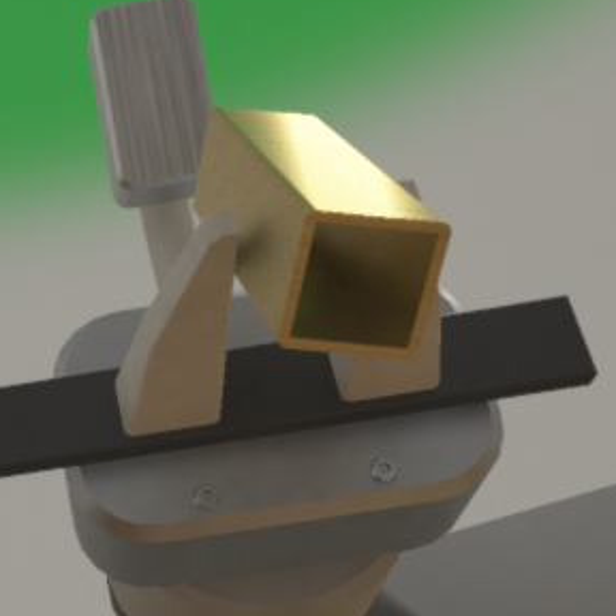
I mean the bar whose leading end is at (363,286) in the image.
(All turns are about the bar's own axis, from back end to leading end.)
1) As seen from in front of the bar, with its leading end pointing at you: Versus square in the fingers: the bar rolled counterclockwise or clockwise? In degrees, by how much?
clockwise, 16°
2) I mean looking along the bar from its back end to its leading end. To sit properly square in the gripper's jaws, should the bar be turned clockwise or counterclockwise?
clockwise
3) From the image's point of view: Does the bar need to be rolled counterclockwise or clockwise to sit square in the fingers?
counterclockwise
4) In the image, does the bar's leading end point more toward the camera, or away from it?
toward
